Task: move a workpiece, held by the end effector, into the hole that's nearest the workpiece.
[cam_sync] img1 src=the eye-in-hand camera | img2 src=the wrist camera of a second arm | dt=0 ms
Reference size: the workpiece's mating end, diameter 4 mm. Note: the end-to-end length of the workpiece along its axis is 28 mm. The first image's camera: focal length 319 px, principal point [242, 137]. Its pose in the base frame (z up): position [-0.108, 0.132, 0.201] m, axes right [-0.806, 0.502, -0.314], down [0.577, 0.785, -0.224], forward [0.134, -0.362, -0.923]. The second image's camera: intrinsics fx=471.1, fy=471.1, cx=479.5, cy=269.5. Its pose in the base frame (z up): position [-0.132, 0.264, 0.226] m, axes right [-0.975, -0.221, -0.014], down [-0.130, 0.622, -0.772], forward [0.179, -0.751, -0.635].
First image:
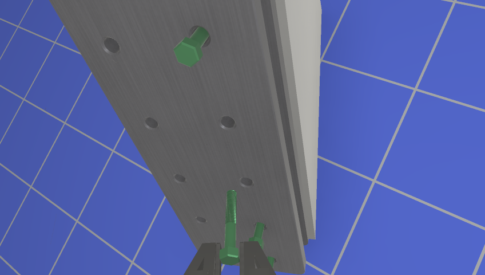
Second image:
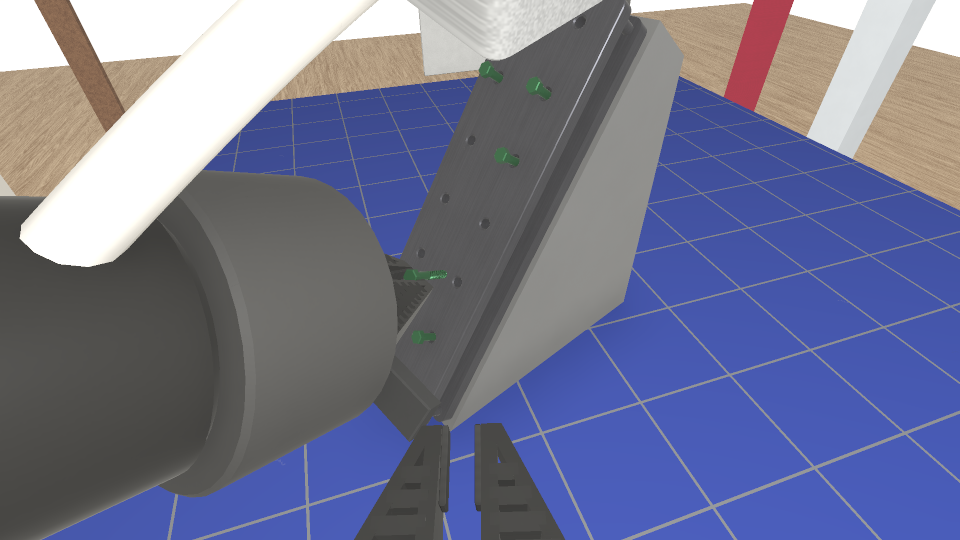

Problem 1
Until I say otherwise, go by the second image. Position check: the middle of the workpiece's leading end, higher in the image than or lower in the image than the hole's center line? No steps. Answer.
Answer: higher
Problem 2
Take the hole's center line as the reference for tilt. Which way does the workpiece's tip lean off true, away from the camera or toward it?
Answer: Away
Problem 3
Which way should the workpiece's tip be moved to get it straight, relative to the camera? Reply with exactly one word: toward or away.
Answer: toward
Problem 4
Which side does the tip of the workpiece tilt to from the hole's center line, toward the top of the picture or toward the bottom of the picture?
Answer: up
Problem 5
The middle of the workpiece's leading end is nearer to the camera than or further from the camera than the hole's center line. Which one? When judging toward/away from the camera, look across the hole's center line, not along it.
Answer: further
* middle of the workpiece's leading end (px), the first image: [231, 192]
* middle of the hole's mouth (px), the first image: [246, 182]
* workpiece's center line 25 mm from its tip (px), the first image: [230, 252]
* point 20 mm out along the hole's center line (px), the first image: [233, 226]
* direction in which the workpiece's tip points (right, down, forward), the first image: [0.00, -0.66, 0.75]
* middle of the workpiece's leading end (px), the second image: [443, 274]
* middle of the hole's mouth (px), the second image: [457, 282]
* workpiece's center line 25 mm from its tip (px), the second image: [413, 276]
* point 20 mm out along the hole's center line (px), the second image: [427, 278]
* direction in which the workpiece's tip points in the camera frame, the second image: [0.45, -0.03, 0.89]
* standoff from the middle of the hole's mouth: 6.5 mm
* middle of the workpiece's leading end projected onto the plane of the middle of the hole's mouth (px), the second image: [453, 275]
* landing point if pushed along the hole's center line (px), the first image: [235, 179]
